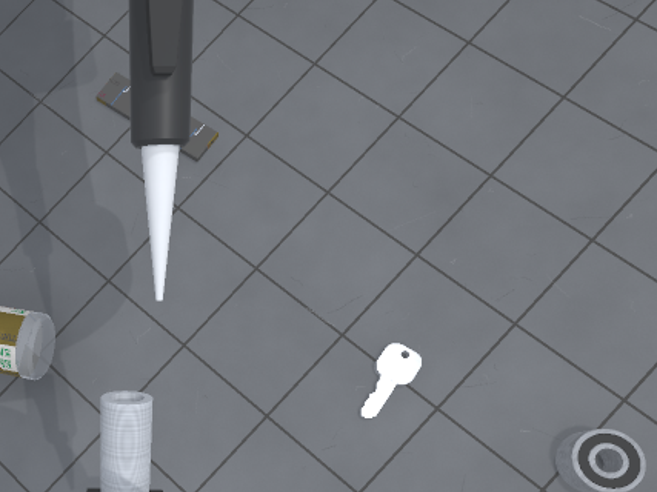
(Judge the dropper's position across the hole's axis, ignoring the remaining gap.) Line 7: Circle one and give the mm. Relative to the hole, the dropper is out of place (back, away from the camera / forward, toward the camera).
Back, away from the camera, 3 mm
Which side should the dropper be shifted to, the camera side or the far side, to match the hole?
The camera side, 3 mm.
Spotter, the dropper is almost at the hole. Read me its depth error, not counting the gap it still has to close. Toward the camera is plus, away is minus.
-3 mm
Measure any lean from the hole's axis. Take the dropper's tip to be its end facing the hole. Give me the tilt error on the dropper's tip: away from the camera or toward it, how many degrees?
Away from the camera, 5°
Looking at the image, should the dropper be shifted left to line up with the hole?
Yes
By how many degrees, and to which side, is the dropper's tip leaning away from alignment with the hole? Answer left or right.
2 degrees, right
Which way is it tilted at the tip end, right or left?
right
